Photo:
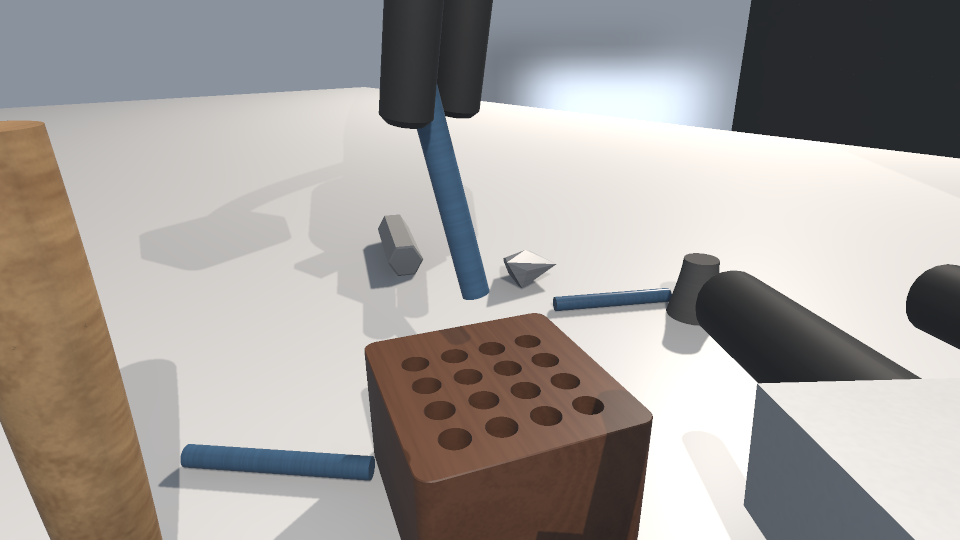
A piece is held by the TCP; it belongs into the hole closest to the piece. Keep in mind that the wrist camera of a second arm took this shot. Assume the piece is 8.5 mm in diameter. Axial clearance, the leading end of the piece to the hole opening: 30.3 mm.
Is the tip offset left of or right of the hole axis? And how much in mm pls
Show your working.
Tip at [476, 294], hole at [468, 376]
Gap along the axis ≈ 30.3 mm
Pushed straight in, it lands at [477, 379]
Its miss has a component of 9.0 px right
Scale that way ≈ 3.09 px/mm
Offset = 9.0 / 3.09 = 2.9 mm
=> Right, 2.9 mm
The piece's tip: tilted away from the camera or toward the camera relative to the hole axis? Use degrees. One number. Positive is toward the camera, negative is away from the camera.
3
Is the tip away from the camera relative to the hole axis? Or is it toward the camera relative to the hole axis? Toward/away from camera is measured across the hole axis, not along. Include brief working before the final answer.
Tip at [476, 294], hole at [468, 376]
Gap along the axis ≈ 30.3 mm
Pushed straight in, it lands at [477, 379]
Its miss has a component of 3.3 px toward the camera
Scale that way ≈ 1.7 px/mm
Offset = 3.3 / 1.7 = 1.9 mm
=> Toward
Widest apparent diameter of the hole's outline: 29 px
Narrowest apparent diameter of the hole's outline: 16 px
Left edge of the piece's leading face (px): [462, 297]
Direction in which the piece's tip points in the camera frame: [0.24, 0.92, 0.33]
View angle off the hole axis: 57°
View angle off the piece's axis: 69°
